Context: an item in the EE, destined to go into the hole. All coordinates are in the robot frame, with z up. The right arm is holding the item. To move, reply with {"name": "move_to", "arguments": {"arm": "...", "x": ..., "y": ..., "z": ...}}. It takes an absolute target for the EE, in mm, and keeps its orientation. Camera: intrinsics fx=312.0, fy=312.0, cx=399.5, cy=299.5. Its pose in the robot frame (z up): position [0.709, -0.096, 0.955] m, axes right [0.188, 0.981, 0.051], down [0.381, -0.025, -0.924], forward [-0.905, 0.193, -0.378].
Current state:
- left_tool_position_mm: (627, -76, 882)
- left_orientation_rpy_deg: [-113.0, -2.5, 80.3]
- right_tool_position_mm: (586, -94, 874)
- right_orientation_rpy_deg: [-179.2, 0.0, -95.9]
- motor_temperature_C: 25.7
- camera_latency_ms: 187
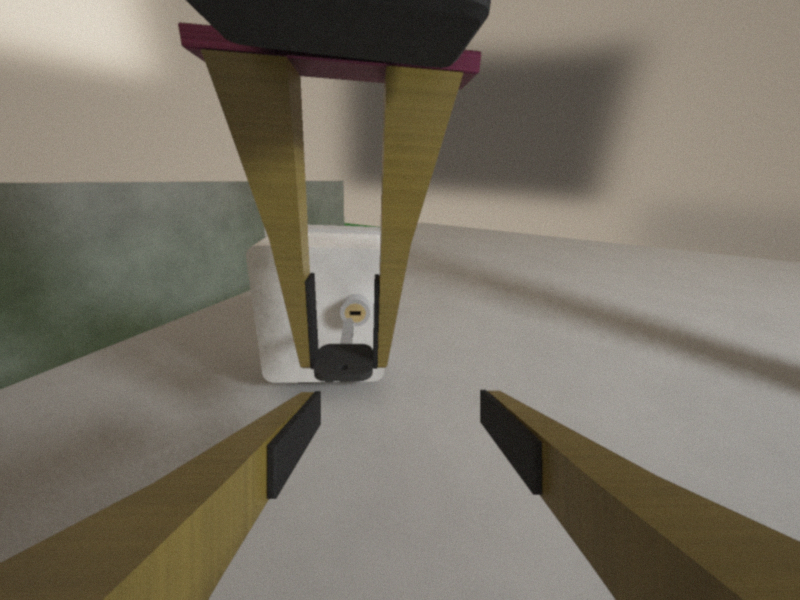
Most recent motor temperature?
25.7 C
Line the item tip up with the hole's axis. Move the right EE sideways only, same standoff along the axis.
{"name": "move_to", "arguments": {"arm": "right", "x": 586, "y": -92, "z": 874}}
